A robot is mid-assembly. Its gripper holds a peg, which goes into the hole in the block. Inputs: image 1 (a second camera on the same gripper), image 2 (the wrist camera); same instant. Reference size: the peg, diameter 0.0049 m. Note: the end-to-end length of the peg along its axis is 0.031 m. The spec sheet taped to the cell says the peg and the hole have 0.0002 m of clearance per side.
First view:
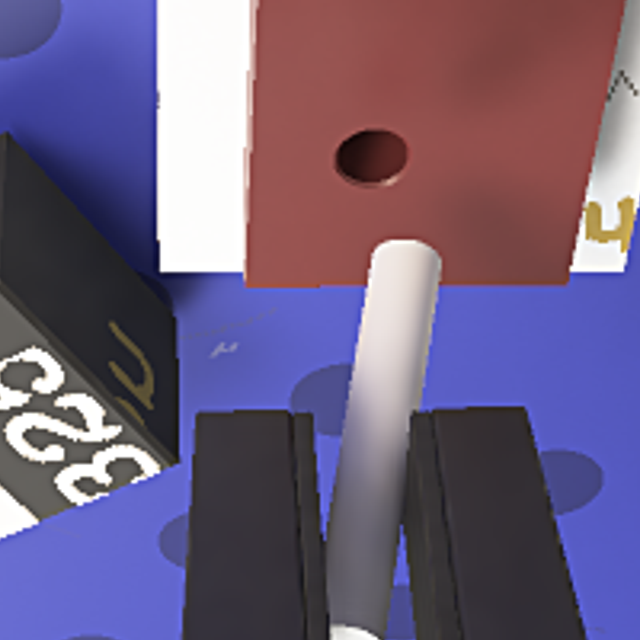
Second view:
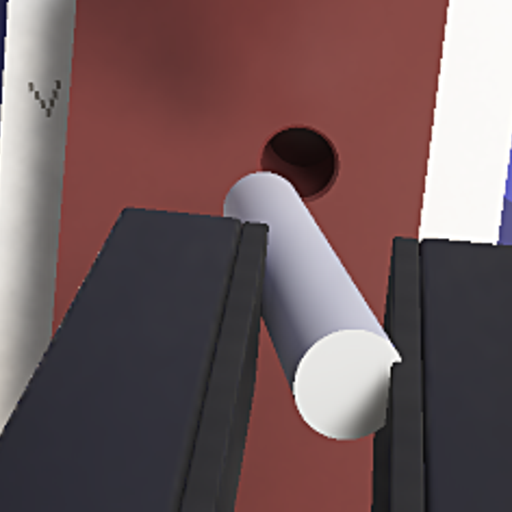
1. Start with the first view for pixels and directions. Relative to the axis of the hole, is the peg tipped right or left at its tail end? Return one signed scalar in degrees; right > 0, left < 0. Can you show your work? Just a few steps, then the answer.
Leading end at (406, 261)
20 mm back along its center line: (368, 499)
If it were straight, that would be at (430, 478)
The difference has a component of 63.9 px left
At about 15.32 px/mm, that's 63.9 / 15.32 = 4.2 mm
Its tail end leans asin(4.2 / 20) = 12° that way, so its leading end points right
Final answer: -12

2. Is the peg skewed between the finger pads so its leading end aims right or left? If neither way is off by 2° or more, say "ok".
right

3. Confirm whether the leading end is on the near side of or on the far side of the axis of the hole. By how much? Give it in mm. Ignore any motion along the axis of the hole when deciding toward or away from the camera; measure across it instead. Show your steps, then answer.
The first view: leading end at (406, 261), hole at (373, 159)
The second view: leading end at (261, 210), hole at (297, 164)
Let g be the gap along the axis, d the offset away from the first view's camera, and s the offset to the right in the first view
s ≈ 1.7 mm
In the first view it looks 7.3 mm out along the axis: 0.67 g + 0.74 d - 0.01 s = 7.3
In the second view it looks 3.2 mm out along the axis: 0.34 g - 0.92 d + 0.2 s = 3.2
Solving: g = 10.2 mm, d = 0.7 mm
Final answer: 0.7 mm to the far side

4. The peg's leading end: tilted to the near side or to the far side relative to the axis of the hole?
near side
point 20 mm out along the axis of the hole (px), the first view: (392, 359)
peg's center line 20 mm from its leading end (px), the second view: (310, 307)
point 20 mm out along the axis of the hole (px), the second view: (277, 282)
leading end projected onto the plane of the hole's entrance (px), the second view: (273, 156)
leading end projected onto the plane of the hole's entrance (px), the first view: (396, 162)

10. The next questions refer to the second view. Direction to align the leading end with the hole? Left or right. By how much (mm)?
1.8 mm right

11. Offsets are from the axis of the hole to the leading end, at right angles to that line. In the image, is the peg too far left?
Yes
